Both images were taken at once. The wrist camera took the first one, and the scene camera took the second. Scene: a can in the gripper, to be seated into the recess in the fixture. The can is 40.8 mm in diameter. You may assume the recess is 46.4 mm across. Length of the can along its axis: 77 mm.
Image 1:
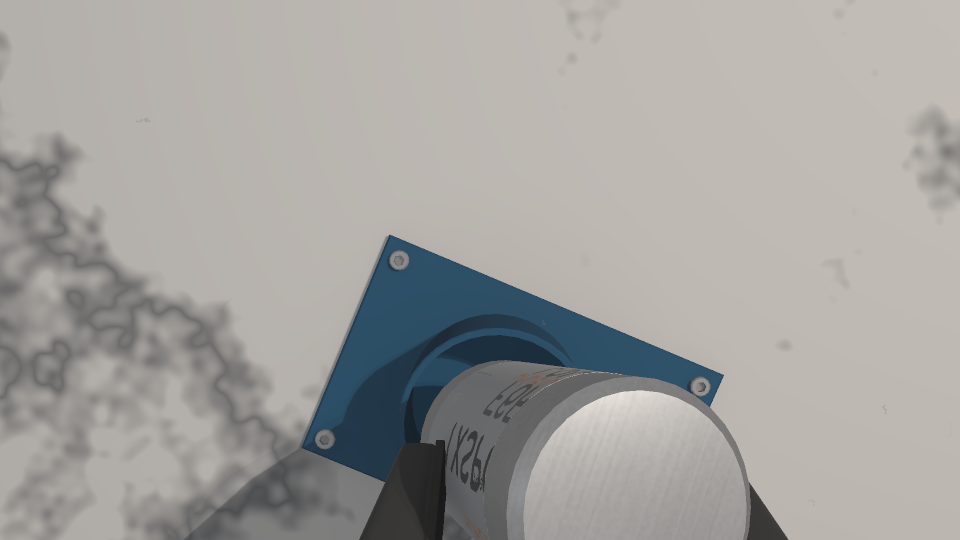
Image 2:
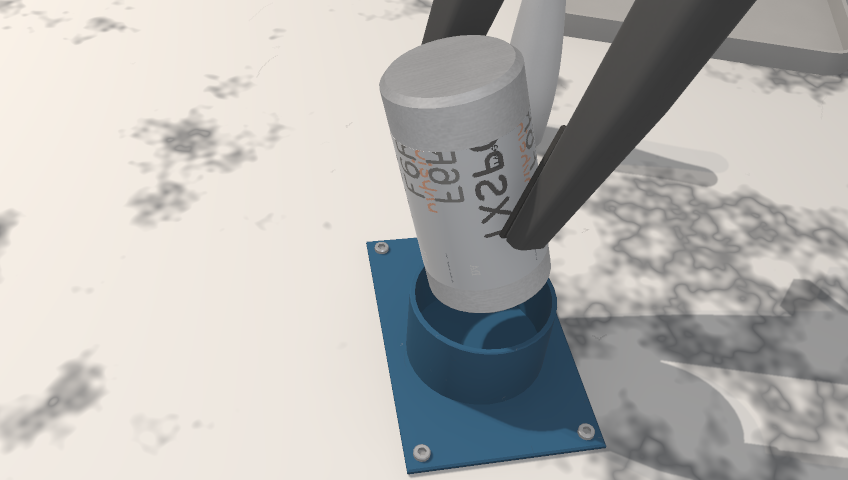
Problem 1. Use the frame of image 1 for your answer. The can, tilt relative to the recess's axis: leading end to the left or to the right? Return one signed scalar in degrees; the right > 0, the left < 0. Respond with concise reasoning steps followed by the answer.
Leading end at (501, 444)
50 mm back along its center line: (575, 480)
If it were straight, that would be at (508, 521)
The difference has a component of 70.1 px to the right
At about 5.47 px/mm, that's 70.1 / 5.47 = 12.8 mm
Its back end leans asin(12.8 / 50) = 15° that way, so its leading end points to the left
Answer: -15

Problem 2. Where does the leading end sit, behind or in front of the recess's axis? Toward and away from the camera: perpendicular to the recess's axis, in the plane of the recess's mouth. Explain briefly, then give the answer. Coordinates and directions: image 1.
Image 1: leading end at (501, 444), recess at (496, 426)
Image 2: leading end at (489, 274), recess at (483, 294)
Let g be the gap along the axis, d the offset away from image 1's camera, and s the offset to the right in image 1
s ≈ 0.9 mm
In image 1 it looks 4.3 mm out along the axis: 0.26 g + 0.97 d - 0.01 s = 4.3
In image 2 it looks 6.6 mm out along the axis: 0.67 g + 0.55 d + 0.5 s = 6.6
Solving: g = 7.1 mm, d = 2.5 mm
Answer: Behind

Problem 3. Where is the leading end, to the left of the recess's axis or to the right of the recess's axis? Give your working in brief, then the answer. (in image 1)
Leading end at (501, 444), recess at (496, 426)
Gap along the axis ≈ 7.1 mm
Pushed straight in, it lands at (500, 436)
Its miss has a component of 3.7 px to the right
Scale that way ≈ 3.97 px/mm
Offset = 3.7 / 3.97 = 0.9 mm
Answer: Right

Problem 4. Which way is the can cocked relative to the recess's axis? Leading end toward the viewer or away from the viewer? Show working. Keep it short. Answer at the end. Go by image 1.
Leading end at (501, 444)
50 mm back along its center line: (575, 480)
If it were straight, that would be at (508, 521)
The difference has a component of 31.3 px toward the viewer
At about 5.34 px/mm, that's 31.3 / 5.34 = 5.9 mm
Its back end leans asin(5.9 / 50) = 7° that way, so its leading end points away from the viewer
Answer: Away
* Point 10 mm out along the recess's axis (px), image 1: (496, 437)
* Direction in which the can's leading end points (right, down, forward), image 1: [-0.25, 0.07, 0.97]
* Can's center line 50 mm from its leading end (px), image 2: (465, 147)
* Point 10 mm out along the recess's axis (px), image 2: (486, 274)
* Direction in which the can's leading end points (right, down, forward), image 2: [0.19, 0.78, 0.60]
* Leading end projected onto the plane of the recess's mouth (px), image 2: (487, 289)

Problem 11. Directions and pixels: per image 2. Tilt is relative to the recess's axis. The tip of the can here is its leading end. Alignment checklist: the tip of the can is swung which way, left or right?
right
